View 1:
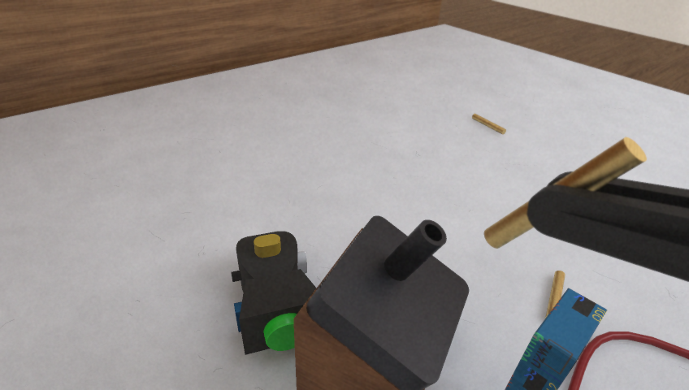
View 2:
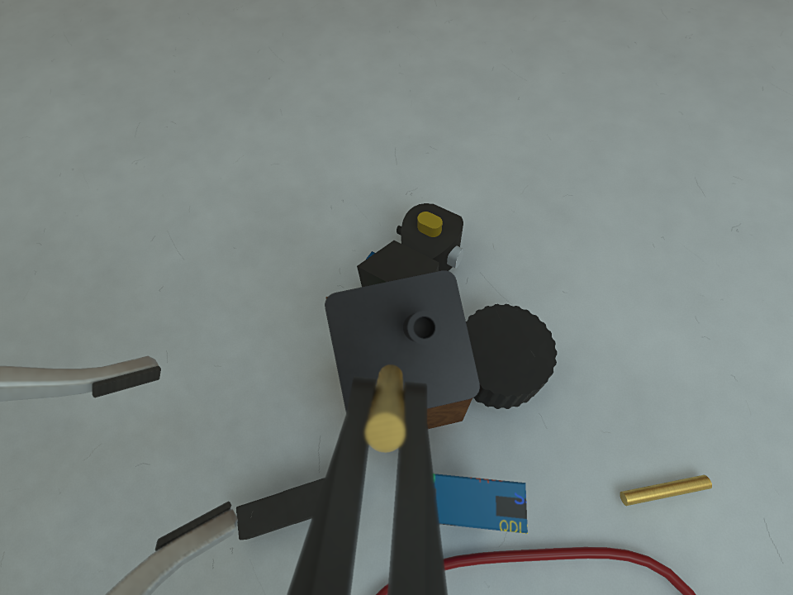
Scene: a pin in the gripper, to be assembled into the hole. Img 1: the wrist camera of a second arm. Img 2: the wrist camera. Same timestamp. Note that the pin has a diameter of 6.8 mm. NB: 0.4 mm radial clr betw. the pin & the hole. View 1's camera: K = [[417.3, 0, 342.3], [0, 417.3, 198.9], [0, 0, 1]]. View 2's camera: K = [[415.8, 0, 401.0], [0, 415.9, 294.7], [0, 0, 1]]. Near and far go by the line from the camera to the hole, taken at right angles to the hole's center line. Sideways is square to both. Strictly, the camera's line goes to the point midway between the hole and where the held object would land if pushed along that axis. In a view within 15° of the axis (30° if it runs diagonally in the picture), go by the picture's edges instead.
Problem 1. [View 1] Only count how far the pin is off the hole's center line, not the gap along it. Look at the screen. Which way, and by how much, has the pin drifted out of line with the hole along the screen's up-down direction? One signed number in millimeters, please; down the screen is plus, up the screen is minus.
+14 mm

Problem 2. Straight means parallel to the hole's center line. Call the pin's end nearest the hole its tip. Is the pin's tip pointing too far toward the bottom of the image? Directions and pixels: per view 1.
No

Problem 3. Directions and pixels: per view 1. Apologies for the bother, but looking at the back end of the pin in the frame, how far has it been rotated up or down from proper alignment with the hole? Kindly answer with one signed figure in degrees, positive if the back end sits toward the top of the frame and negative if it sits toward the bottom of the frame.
-5°

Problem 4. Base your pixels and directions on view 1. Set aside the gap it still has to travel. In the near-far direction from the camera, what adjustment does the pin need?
Move it farther from the camera.
